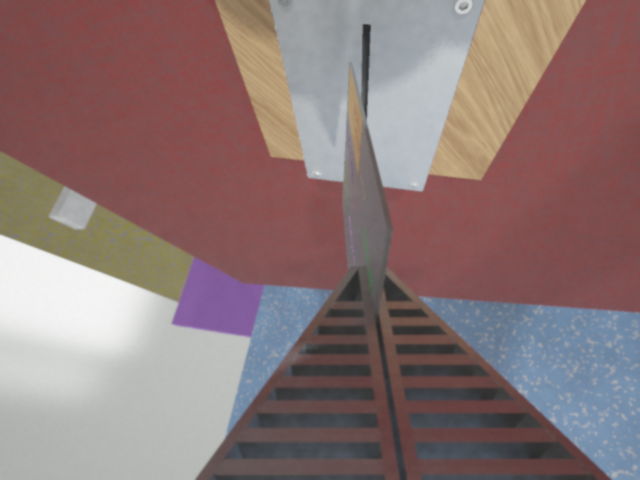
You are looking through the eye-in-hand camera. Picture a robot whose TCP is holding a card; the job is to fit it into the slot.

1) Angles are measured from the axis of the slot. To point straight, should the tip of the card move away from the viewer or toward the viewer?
toward

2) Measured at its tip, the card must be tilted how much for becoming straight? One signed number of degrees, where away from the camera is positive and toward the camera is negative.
-28.1°

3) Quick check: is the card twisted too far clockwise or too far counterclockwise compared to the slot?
clockwise

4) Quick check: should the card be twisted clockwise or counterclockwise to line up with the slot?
counterclockwise

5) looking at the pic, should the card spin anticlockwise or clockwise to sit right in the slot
anticlockwise

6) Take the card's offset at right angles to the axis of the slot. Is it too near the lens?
No

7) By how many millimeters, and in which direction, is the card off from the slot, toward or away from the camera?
4.5 mm away from the camera

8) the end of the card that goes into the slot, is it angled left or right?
left

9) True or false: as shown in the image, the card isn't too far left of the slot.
False

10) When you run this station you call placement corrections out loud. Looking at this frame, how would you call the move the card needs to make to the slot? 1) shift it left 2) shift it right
2
